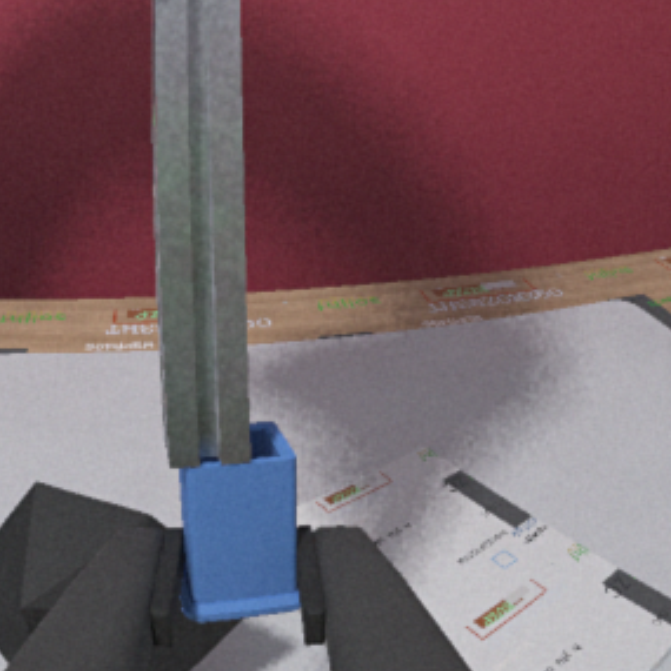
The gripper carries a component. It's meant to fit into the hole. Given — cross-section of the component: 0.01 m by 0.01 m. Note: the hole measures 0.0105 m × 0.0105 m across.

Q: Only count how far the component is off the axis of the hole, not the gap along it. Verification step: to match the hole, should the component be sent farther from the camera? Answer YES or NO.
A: YES
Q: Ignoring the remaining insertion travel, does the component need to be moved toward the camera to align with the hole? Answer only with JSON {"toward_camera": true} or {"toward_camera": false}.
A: {"toward_camera": false}
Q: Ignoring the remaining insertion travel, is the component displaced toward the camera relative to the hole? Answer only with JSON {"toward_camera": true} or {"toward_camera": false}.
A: {"toward_camera": true}
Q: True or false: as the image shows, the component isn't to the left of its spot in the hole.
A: False
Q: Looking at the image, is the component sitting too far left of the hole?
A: Yes
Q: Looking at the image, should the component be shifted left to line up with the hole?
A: No
